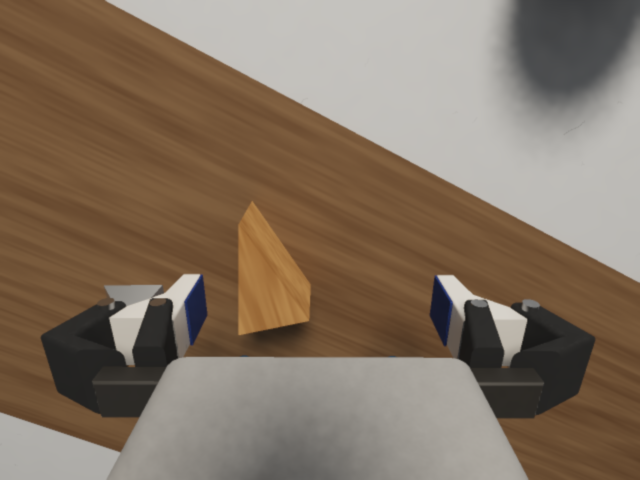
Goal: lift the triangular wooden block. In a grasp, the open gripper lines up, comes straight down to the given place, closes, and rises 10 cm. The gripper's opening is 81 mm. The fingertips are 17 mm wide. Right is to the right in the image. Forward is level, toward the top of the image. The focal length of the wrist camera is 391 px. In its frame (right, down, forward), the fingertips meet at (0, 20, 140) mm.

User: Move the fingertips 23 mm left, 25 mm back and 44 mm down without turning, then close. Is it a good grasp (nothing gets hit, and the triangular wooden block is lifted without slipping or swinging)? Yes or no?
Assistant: Yes
